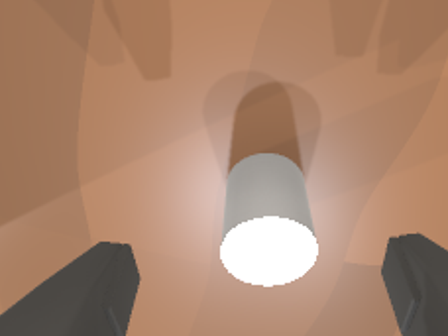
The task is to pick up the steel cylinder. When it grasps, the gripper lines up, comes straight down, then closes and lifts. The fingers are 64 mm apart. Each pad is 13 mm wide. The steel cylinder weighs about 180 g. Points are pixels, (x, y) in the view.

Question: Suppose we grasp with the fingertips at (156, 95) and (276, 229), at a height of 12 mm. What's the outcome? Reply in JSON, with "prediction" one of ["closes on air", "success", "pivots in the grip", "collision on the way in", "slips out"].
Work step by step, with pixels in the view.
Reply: Way in: a finger hits the steel cylinder at (267, 285).
Answer: {"prediction": "collision on the way in"}
